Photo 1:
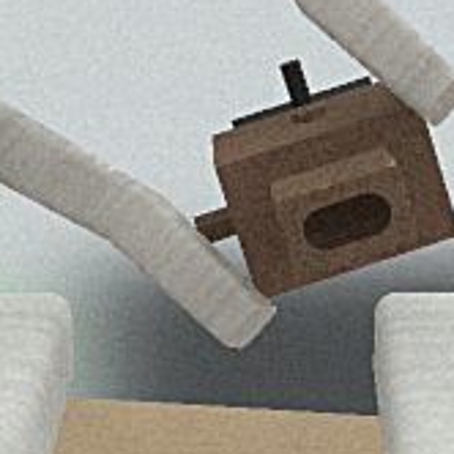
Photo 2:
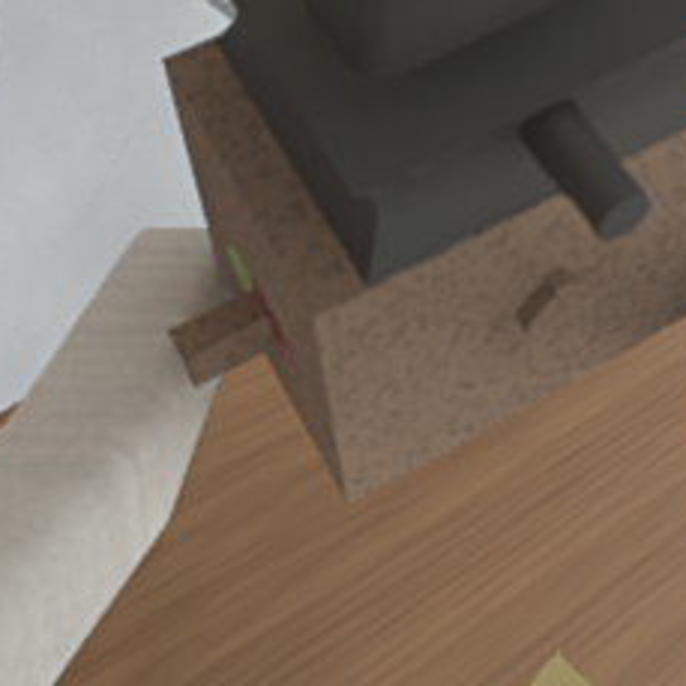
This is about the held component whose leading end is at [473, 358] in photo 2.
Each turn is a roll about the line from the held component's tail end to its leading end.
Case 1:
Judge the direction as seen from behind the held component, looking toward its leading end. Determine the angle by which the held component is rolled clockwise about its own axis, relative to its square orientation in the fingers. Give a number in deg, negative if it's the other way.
-31
